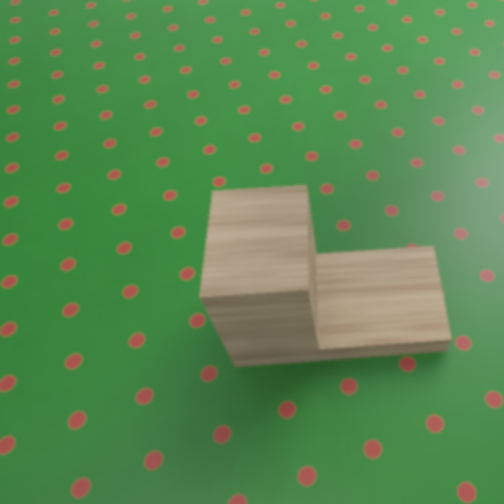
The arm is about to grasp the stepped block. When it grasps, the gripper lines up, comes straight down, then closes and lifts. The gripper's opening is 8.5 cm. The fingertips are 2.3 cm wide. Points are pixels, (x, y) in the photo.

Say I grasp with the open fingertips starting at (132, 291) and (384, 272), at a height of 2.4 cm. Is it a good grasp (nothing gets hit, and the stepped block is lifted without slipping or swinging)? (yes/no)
yes
